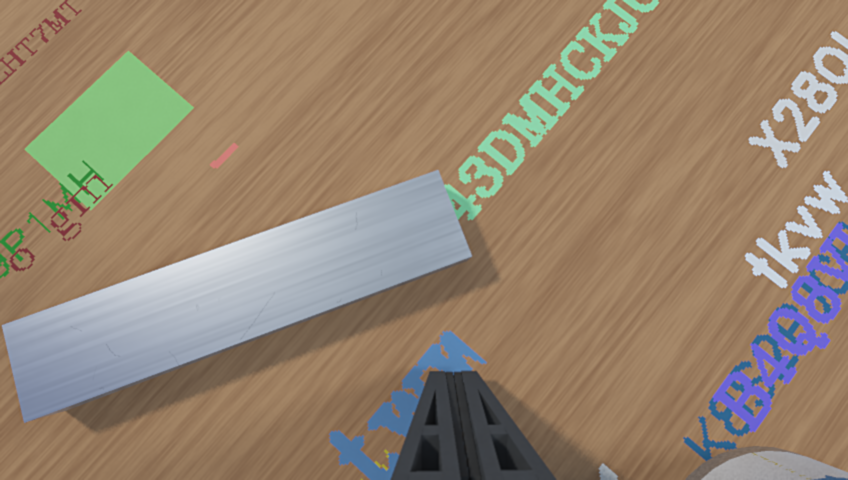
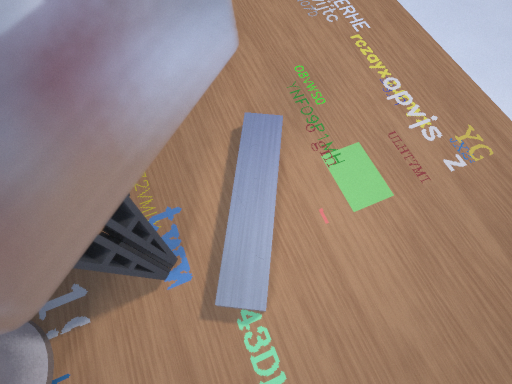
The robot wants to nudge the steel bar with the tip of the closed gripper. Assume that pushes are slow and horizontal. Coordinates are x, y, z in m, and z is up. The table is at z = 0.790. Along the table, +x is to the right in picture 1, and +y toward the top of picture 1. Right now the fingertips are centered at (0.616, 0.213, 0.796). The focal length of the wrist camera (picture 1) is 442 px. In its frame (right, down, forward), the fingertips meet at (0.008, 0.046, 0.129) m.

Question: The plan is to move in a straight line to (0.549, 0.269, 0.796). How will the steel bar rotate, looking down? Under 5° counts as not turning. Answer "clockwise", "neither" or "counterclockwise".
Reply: counterclockwise
